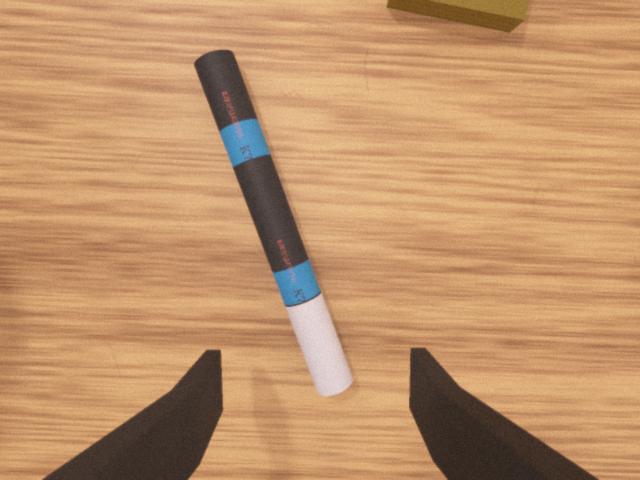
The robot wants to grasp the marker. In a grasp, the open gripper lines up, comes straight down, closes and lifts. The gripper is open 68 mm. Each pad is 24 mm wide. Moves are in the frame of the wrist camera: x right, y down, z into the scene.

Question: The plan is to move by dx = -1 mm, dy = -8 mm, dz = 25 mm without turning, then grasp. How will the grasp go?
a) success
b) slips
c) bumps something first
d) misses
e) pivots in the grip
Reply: a

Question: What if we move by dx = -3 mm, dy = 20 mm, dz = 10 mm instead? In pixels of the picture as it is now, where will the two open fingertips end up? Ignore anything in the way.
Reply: (221, 422) and (396, 420)

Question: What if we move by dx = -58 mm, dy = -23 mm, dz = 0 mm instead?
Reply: (60, 318) and (249, 316)

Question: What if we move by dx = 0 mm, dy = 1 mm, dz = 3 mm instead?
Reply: (224, 380) and (407, 378)

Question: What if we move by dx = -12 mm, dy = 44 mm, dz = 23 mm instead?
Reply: (208, 464) and (368, 462)

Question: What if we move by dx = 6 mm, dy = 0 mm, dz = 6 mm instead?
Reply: (243, 374) and (422, 372)
